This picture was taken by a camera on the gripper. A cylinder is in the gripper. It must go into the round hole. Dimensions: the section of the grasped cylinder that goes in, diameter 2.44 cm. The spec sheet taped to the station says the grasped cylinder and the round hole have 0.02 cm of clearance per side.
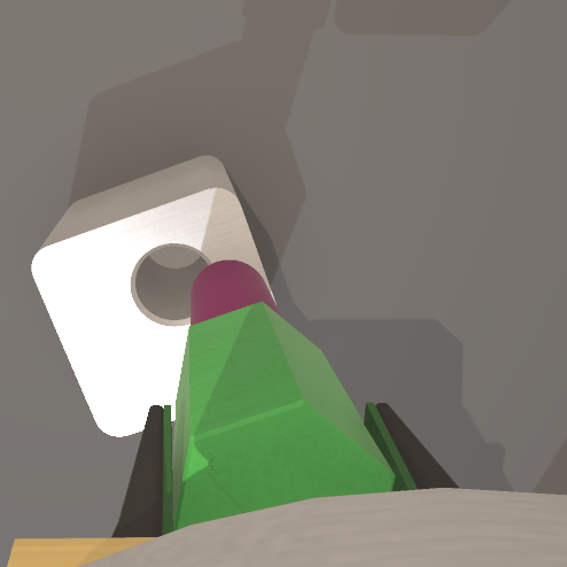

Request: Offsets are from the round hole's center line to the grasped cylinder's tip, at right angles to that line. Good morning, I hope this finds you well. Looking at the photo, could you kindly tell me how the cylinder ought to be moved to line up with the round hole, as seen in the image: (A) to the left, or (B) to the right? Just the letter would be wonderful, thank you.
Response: A

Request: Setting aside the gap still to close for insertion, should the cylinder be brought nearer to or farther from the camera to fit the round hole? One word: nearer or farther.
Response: nearer

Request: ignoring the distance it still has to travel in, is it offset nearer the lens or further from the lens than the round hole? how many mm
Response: further from the lens, 5.3 mm

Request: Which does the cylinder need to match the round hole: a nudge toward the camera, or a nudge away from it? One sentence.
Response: It needs a nudge toward the camera.

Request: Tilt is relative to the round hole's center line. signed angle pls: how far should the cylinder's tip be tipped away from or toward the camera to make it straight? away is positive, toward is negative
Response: -7°

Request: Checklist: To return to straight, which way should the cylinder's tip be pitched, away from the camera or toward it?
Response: The tip should be pitched 7° toward the camera.
